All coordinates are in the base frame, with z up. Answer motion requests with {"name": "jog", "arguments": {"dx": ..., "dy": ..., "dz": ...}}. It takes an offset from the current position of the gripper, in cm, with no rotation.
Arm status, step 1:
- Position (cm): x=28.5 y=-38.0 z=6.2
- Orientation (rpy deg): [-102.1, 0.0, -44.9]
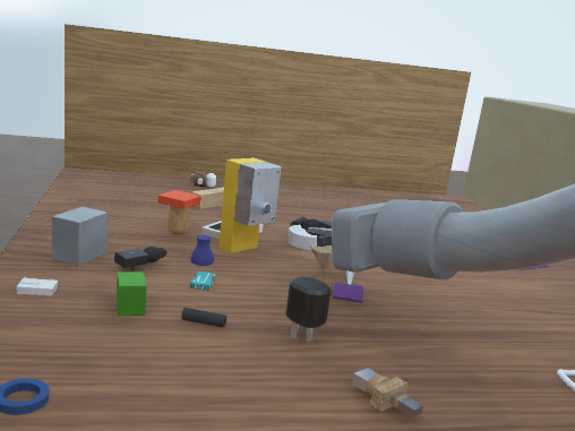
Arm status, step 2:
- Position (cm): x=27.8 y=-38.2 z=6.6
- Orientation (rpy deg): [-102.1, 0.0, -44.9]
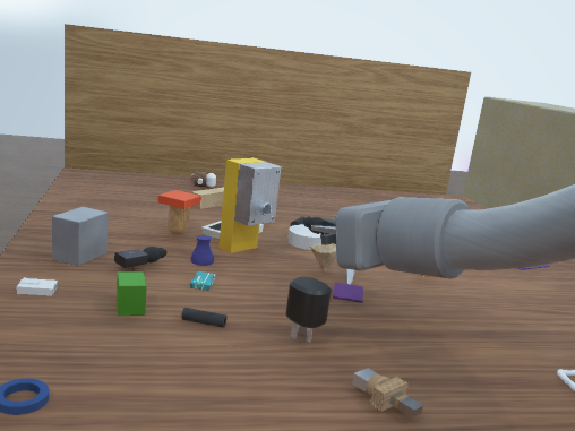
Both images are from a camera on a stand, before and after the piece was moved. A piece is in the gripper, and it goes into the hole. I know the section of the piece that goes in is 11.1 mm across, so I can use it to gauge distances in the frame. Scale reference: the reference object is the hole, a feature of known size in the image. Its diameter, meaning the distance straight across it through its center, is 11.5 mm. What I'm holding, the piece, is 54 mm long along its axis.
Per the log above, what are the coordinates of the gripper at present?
x=27.8 y=-38.2 z=6.6
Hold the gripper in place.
{"name": "jog", "arguments": {"dx": 0.0, "dy": 0.0, "dz": 0.0}}
